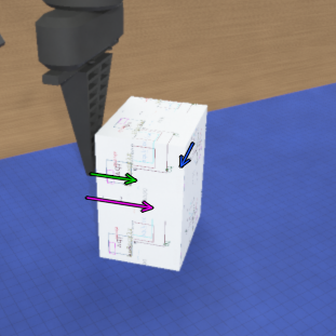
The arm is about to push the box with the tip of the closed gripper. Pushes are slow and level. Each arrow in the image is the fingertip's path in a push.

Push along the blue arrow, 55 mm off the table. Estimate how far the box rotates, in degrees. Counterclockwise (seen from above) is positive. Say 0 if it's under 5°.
-14
